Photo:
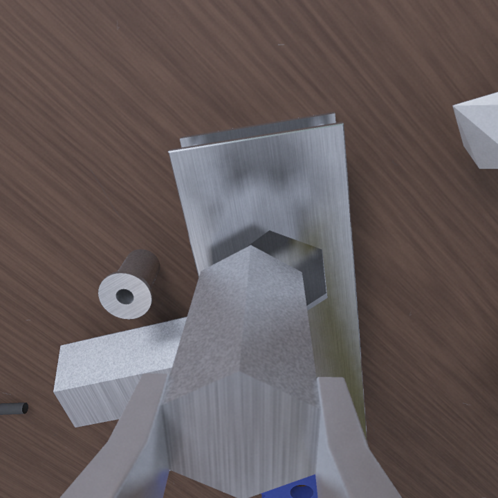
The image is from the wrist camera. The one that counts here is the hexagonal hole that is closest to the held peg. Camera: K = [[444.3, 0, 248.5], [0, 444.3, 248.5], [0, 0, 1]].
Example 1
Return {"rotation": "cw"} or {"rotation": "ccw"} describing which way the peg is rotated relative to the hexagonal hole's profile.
{"rotation": "cw"}

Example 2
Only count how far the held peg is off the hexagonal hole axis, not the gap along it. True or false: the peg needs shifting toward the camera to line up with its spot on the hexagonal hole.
True

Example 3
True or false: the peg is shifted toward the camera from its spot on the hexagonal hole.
False

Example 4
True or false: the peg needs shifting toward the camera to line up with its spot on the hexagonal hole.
True

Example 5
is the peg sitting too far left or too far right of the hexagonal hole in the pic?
too far left
